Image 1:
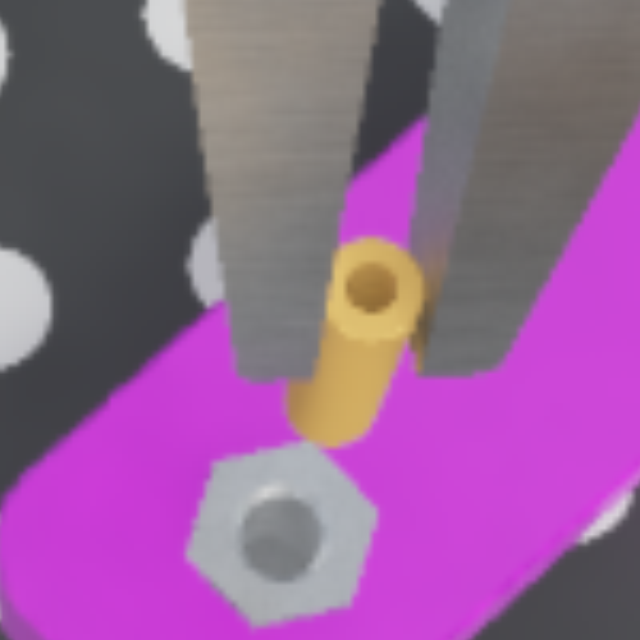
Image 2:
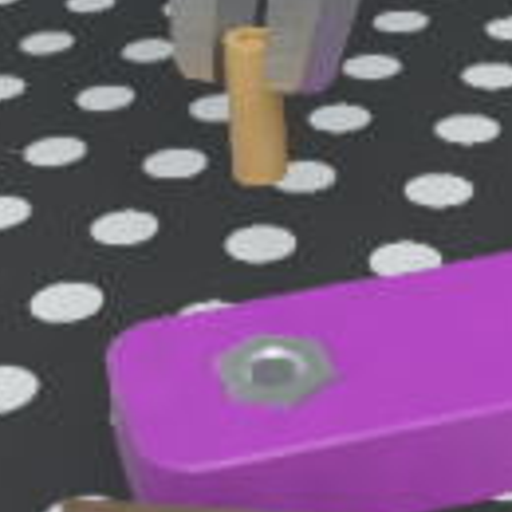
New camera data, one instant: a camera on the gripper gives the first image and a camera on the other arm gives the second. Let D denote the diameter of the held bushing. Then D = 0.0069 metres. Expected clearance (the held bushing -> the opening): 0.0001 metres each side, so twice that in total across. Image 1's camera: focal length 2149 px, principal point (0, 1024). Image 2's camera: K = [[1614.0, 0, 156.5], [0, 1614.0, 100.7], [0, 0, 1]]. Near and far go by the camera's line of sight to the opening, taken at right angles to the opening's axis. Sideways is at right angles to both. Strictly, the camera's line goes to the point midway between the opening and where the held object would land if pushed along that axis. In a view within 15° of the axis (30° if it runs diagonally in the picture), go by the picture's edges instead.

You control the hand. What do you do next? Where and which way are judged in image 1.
It's lined up and straight, so guide it straight in.
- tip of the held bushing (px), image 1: (330, 401)
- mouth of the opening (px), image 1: (282, 532)
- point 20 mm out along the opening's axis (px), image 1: (313, 449)
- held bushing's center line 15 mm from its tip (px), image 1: (362, 313)
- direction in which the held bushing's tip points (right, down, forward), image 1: [0.01, 0.10, 1.00]
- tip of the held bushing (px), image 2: (260, 172)
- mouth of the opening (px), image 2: (273, 366)
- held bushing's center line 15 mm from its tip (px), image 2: (253, 65)
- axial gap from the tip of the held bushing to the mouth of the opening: 30 mm
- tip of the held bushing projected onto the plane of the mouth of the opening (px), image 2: (273, 366)
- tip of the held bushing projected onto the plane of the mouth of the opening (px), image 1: (282, 532)
